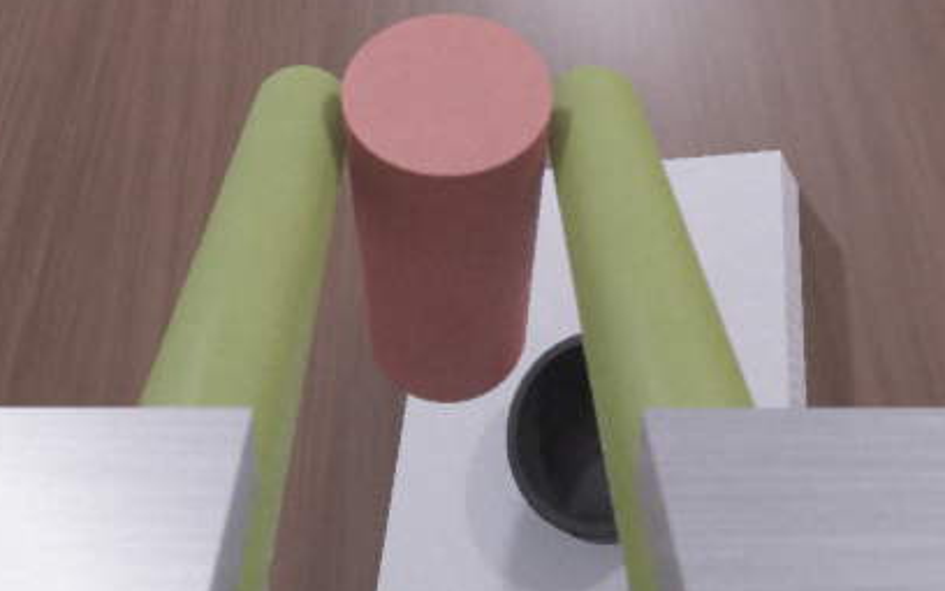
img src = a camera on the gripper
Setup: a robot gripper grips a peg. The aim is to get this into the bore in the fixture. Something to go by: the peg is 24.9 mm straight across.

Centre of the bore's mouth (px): [596, 427]
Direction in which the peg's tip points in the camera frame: [0.00, 0.70, 0.71]
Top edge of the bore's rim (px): [589, 341]
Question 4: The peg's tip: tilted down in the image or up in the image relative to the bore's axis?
Down
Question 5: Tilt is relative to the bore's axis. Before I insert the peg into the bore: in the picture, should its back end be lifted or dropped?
Dropped
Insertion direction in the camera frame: [0.45, 0.54, 0.71]
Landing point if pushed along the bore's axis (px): [500, 366]
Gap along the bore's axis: 20.4 mm
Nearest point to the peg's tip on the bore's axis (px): [547, 390]
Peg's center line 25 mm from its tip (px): [447, 238]
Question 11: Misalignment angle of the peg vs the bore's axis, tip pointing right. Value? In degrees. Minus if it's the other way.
-26
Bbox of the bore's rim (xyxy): [515, 341, 681, 523]
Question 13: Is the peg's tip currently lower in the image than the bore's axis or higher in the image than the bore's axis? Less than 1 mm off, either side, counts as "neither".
Higher
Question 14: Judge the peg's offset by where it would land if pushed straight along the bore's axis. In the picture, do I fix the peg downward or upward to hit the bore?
Fix it downward in the picture.
